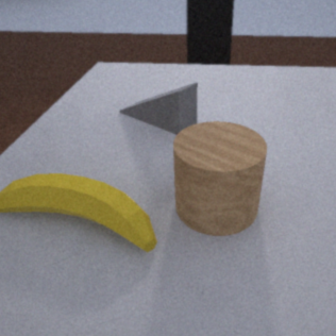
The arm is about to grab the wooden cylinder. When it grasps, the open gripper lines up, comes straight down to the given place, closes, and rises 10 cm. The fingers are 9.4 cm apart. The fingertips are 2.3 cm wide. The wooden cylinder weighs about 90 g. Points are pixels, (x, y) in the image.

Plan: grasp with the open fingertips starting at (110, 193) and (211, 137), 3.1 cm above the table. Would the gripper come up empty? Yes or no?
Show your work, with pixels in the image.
Way in: clear.
The fingers overlap it by 2.1 cm from their tips.
They meet a corner or a slope.
That's too steep for friction to hold.
Answer: Yes
